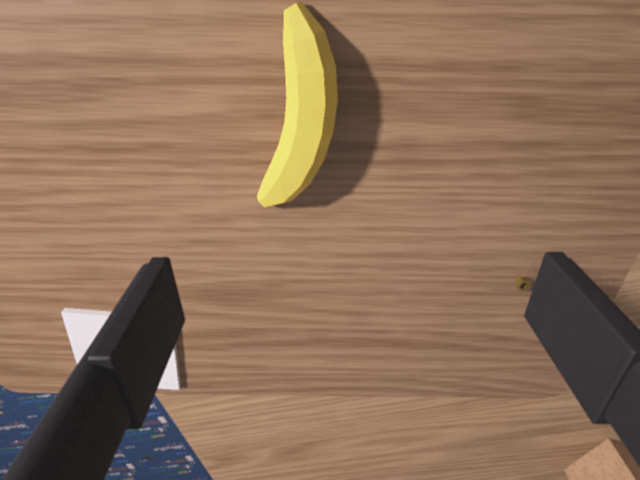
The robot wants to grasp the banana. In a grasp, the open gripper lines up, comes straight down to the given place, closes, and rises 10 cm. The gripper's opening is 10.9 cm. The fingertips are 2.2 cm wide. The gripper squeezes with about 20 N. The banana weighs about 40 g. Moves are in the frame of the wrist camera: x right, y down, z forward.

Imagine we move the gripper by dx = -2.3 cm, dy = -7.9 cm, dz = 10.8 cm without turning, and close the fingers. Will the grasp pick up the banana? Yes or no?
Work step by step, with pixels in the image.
Open fingertips: (204, 130) and (392, 127)
Their height above the table: 0.4 cm
Way in: clear.
The fingers overlap it by 2.0 cm from their tips.
Width at the pads: 3.3 cm
Once gripped, the pads press on it head-on.
Weight: about 40 g
Center of mass: (301, 124), 0.6 cm horizontally from the middle of where it's gripped
The pads can hold that.
Answer: Yes

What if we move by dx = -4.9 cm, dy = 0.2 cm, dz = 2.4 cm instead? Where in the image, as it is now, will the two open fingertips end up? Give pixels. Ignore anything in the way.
(68, 288) and (365, 284)

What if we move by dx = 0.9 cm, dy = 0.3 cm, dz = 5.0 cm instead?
(239, 283) and (491, 280)
